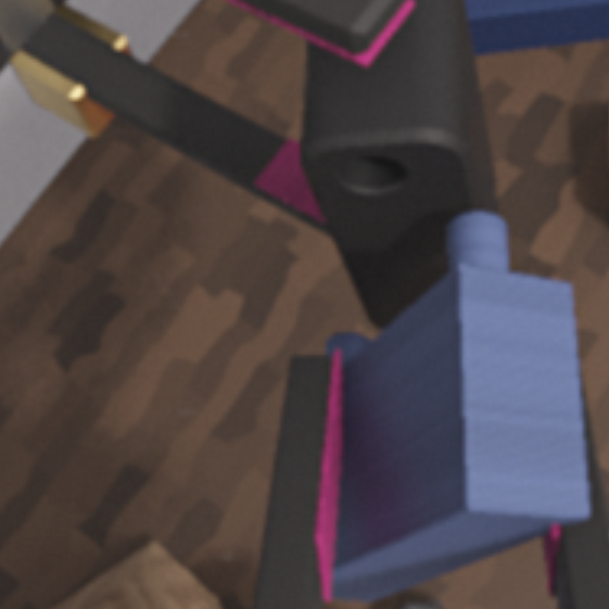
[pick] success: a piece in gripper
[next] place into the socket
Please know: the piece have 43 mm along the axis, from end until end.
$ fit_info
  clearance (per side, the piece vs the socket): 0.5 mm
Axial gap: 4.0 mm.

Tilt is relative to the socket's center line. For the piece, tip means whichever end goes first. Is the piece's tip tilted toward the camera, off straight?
Yes.
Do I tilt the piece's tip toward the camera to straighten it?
No.
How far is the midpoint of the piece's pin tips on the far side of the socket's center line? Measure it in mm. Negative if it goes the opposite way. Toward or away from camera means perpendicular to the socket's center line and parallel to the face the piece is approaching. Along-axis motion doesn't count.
3
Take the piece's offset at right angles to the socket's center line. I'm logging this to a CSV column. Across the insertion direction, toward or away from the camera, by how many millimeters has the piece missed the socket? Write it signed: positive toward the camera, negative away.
-3
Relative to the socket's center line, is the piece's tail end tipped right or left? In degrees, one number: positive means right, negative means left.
0.1
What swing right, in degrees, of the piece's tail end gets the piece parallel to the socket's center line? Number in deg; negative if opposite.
-0.1
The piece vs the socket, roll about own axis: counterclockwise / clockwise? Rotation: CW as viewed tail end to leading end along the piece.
clockwise
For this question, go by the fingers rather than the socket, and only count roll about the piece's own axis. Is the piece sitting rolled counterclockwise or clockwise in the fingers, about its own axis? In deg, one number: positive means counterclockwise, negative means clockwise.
-26.2
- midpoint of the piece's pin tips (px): x=406, y=287
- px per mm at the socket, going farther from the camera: 3.1
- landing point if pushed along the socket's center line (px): x=406, y=264
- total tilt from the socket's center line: 1.6 deg
